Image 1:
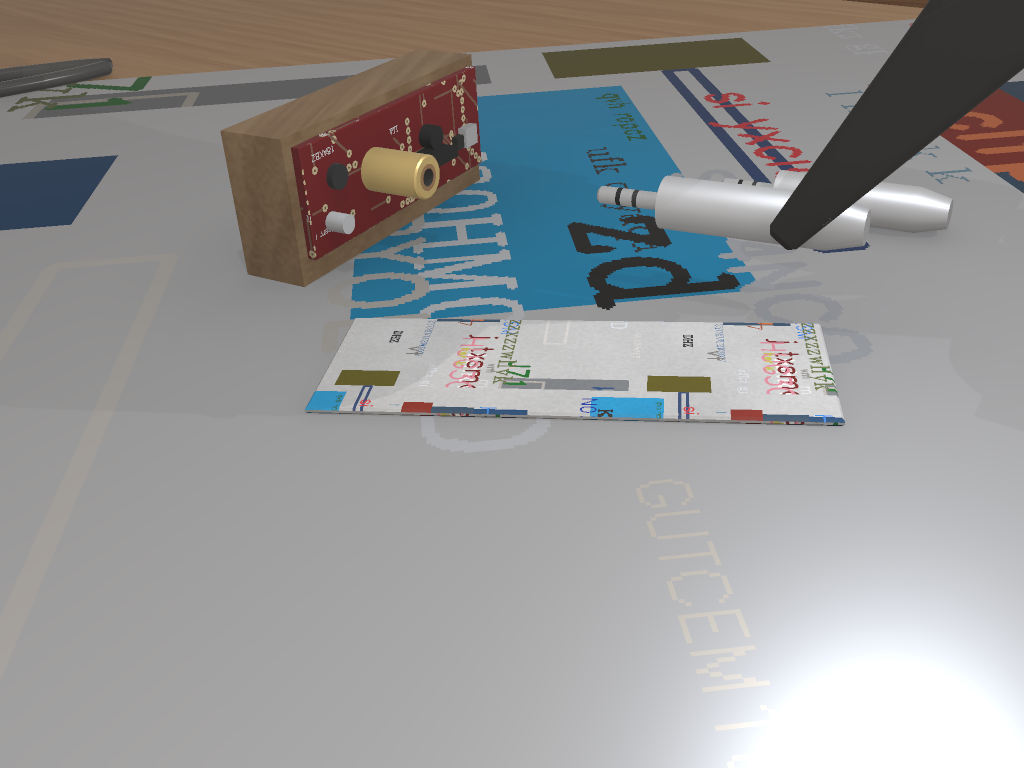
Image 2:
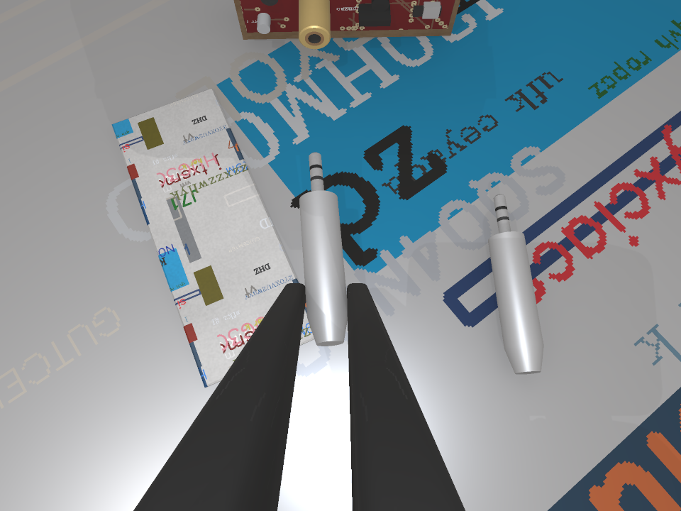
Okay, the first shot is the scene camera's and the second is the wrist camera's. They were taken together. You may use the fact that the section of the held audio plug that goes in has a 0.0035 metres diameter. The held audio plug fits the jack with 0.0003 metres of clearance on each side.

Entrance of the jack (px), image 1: (428, 177)
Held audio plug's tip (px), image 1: (599, 194)
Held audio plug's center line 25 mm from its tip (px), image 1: (717, 208)
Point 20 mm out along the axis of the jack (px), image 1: (504, 189)
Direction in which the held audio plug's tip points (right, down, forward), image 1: [-0.89, -0.19, 0.41]
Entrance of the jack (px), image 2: (314, 38)
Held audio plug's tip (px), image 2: (314, 154)
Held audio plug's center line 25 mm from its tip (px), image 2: (321, 236)
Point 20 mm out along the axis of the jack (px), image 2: (314, 92)
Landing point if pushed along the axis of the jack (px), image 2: (313, 33)
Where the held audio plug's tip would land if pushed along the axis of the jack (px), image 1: (427, 167)

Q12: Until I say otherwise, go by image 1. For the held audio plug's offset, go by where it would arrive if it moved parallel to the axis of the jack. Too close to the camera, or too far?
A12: Too close.

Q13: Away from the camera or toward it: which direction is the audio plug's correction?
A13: Away from the camera.

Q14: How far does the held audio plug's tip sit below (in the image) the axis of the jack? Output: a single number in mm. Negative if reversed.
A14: -2.0

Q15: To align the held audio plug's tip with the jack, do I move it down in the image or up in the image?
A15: Down

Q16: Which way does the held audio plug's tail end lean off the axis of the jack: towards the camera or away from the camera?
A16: Away

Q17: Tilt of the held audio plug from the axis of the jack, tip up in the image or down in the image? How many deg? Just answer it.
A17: 1.4° down
